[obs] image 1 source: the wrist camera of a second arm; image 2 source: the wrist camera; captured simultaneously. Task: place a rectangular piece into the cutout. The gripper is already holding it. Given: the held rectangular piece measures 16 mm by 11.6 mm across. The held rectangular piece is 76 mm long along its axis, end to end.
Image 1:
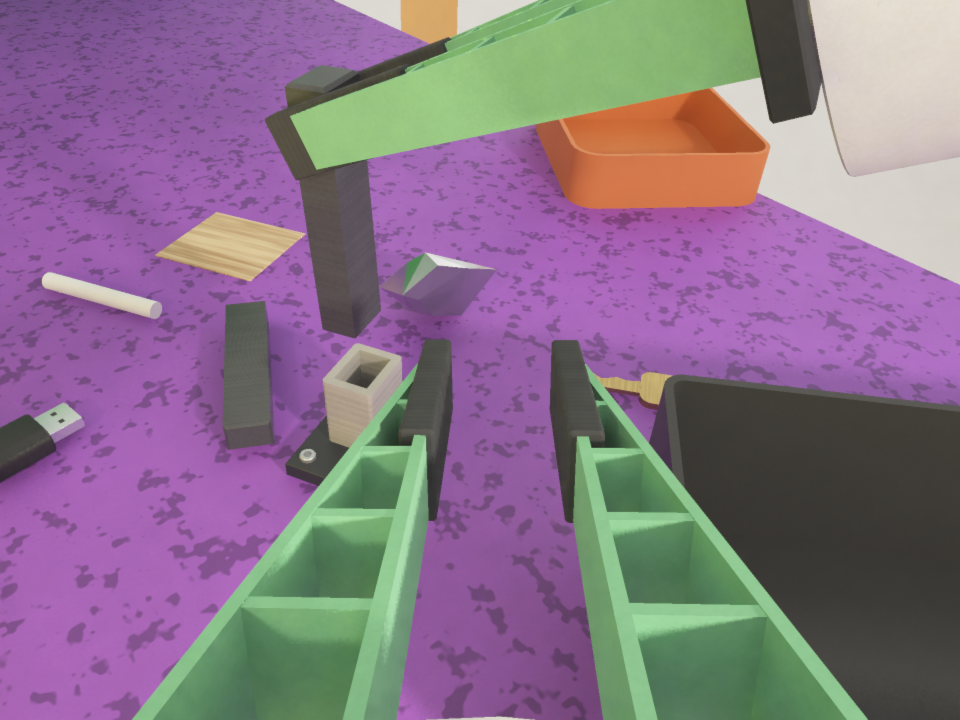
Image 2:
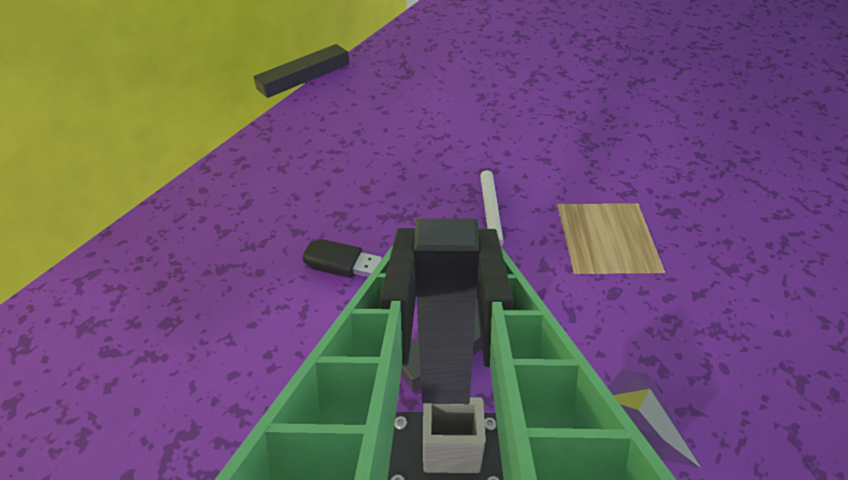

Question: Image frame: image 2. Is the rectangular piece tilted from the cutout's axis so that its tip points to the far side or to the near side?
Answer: Near side
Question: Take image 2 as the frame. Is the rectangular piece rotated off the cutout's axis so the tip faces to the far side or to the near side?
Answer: Near side
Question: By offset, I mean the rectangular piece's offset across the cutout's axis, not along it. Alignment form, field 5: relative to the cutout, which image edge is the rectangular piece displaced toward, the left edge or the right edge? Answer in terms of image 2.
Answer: Left edge
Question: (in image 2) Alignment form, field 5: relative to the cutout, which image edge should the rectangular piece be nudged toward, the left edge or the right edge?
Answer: Right edge
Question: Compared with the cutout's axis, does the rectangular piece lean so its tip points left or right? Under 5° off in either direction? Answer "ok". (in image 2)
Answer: ok
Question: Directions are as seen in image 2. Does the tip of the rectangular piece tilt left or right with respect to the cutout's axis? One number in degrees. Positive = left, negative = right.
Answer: -1
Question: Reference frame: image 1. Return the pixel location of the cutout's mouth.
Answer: [362, 368]
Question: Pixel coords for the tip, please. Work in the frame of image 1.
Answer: [352, 322]
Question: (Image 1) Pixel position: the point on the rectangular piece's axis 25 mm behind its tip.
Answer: [344, 253]
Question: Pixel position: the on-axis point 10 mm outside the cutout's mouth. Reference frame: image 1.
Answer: [361, 344]
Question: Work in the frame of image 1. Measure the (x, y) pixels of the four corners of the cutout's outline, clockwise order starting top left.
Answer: [359, 349], [391, 359], [366, 388], [333, 378]
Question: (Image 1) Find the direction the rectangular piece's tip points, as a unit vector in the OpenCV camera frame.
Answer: [0.00, 0.78, 0.63]
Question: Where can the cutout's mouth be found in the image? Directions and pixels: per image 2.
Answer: [453, 419]
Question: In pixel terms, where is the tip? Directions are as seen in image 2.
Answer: [445, 390]
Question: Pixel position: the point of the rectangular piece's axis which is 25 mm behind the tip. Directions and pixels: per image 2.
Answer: [446, 348]
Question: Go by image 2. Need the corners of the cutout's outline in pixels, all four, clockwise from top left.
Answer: [431, 404], [475, 404], [476, 435], [431, 435]
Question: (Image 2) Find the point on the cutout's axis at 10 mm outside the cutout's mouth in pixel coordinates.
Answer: [454, 406]
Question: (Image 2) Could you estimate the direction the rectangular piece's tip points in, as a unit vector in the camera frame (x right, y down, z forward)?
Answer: [0.02, 0.71, 0.70]
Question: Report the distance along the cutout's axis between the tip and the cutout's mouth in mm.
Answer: 21.2 mm
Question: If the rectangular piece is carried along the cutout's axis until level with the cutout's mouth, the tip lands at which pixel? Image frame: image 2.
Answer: [444, 418]
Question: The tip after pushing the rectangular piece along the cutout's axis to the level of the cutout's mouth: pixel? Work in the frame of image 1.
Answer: [356, 374]
